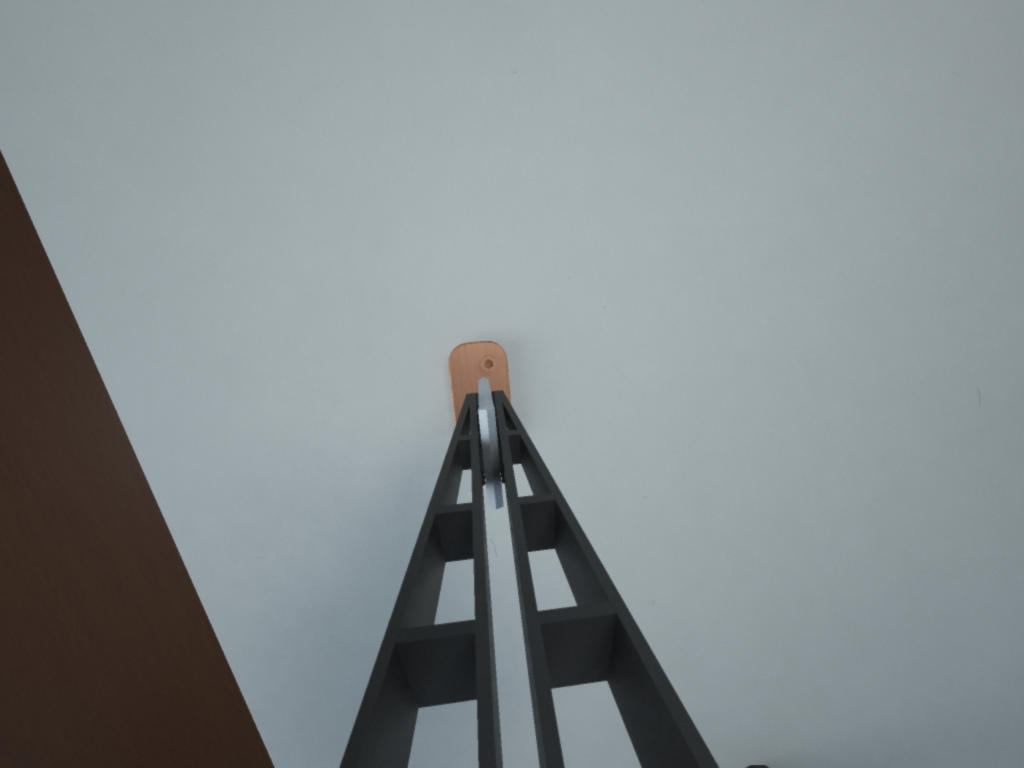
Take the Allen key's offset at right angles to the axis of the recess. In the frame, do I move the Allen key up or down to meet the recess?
up
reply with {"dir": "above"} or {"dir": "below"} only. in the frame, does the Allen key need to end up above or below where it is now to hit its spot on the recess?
{"dir": "above"}
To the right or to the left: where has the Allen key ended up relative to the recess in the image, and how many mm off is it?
To the left, 3.7 mm
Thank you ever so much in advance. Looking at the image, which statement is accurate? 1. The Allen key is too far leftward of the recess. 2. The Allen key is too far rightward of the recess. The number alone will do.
1
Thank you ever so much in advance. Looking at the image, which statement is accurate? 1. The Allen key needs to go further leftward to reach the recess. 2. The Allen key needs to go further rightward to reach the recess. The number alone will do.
2
